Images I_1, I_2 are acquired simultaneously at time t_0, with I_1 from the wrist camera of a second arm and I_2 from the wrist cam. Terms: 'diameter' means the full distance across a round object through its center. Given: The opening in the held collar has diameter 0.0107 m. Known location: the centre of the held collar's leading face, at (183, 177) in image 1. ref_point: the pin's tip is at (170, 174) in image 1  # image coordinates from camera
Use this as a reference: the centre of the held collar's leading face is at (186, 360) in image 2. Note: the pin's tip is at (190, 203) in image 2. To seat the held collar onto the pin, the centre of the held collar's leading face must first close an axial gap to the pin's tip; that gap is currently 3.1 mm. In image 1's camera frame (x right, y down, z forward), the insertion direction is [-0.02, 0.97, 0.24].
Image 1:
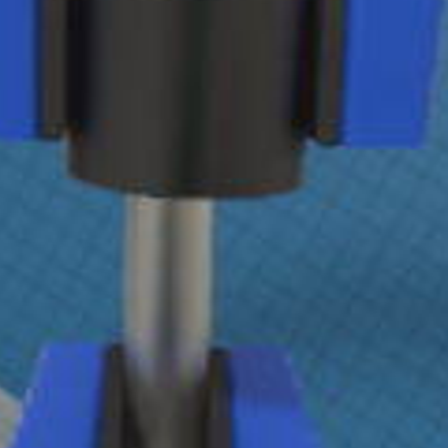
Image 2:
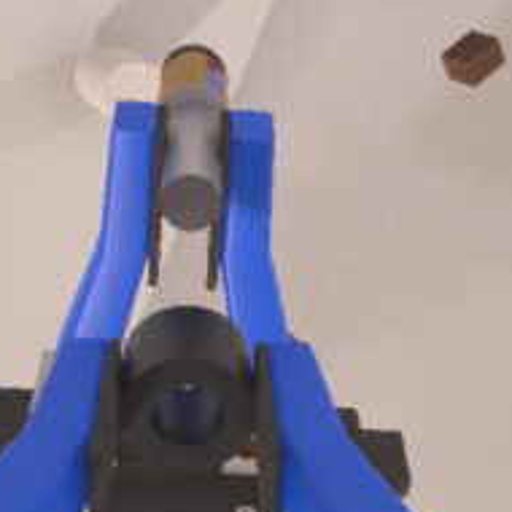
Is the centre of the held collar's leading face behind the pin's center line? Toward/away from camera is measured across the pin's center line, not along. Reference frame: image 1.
no
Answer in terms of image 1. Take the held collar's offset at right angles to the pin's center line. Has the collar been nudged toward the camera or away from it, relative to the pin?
Toward it
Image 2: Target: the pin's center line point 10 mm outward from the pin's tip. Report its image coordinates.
(189, 227)
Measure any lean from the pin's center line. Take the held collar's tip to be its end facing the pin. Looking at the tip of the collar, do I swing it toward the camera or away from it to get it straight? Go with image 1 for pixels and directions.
Toward
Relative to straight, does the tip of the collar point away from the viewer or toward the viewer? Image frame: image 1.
away
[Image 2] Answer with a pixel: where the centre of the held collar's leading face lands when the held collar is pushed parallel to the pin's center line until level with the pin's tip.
(186, 350)
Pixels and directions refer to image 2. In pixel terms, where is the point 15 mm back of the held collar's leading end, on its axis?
(187, 413)
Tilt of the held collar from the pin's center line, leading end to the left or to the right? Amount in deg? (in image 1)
left, 1.7 degrees
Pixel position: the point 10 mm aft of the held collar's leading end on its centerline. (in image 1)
(190, 59)
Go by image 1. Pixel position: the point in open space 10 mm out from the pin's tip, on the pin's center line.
(173, 77)
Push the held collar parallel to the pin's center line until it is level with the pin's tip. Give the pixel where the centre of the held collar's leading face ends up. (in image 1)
(182, 213)
